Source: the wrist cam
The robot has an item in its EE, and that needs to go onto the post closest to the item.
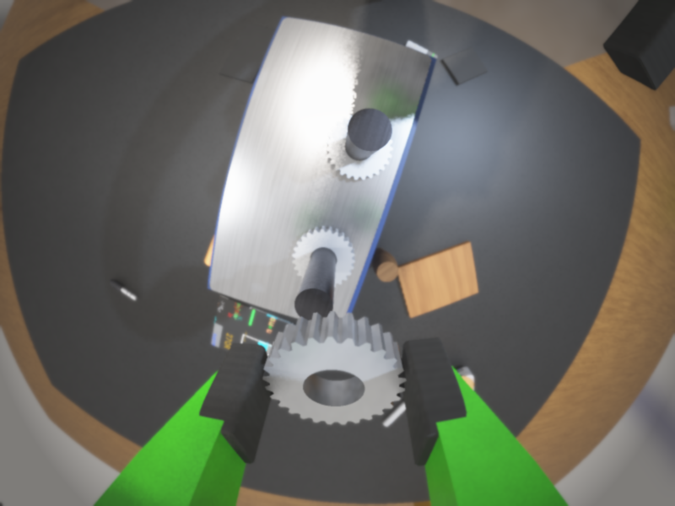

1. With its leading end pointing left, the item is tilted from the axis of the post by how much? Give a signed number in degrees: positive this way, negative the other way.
-1

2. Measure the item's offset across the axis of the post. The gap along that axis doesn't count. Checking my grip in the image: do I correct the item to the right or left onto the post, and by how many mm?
Left, 8.5 mm

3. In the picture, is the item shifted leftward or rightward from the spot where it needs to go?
It's shifted rightward.

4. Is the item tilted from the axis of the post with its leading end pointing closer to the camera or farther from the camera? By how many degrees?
Closer, 6°

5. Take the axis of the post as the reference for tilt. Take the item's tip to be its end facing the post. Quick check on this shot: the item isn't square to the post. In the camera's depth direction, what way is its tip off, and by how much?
Toward the camera, 6°

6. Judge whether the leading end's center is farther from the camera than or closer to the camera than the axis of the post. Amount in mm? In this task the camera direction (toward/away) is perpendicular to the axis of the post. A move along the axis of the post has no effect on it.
Farther, 0.3 mm

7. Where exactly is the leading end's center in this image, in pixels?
[335, 363]

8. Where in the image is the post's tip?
[313, 306]

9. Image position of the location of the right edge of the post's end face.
[333, 308]

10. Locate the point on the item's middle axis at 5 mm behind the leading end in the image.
[334, 377]

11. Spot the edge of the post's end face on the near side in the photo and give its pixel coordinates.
[315, 288]

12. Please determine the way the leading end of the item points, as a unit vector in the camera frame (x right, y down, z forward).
[0.03, -0.36, 0.93]

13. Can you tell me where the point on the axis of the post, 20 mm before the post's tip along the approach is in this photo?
[306, 338]

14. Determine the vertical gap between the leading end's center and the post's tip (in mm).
29.0 mm

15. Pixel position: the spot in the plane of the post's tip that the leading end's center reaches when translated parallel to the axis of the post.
[337, 309]
